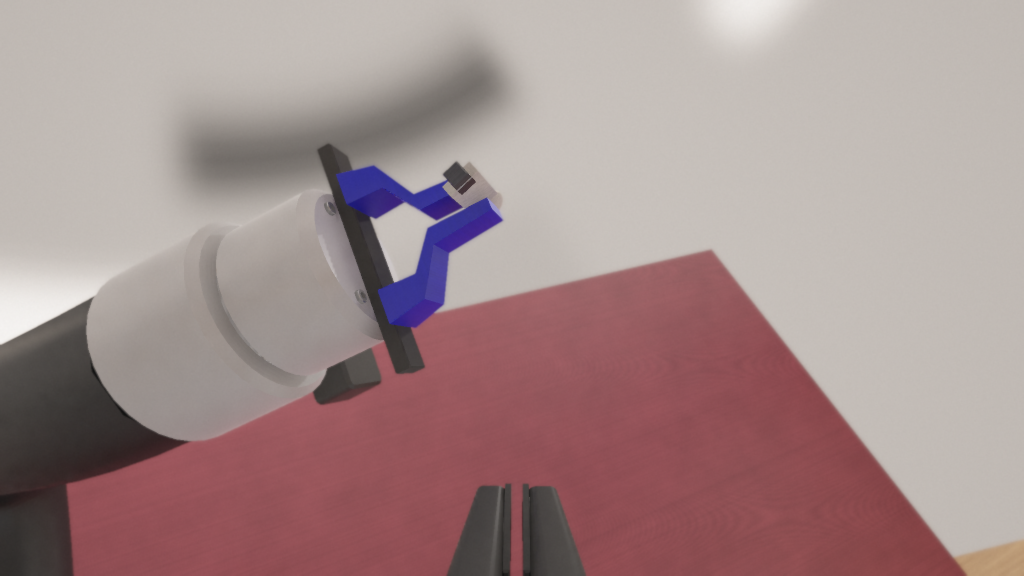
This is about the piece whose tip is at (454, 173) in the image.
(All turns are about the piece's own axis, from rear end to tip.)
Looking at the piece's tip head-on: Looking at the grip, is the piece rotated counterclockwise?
yes

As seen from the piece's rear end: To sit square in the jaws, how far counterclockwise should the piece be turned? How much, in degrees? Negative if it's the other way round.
18
